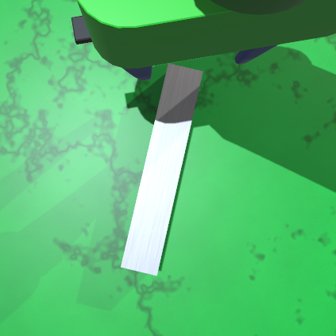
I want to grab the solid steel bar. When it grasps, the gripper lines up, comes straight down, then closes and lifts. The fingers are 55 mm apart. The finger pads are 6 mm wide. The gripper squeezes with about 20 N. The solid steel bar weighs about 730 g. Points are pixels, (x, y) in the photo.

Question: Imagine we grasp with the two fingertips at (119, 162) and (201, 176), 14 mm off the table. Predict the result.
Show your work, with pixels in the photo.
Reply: Way in: clear.
The fingers overlap it by 17 mm from their tips.
Width at the pads: 22 mm
Once gripped, the pads press on it head-on.
Weight: about 730 g
Center of mass: (161, 167), 1 mm horizontally from the middle of where it's gripped
The pads can hold that.
Answer: It's held firmly, and lifts cleanly.
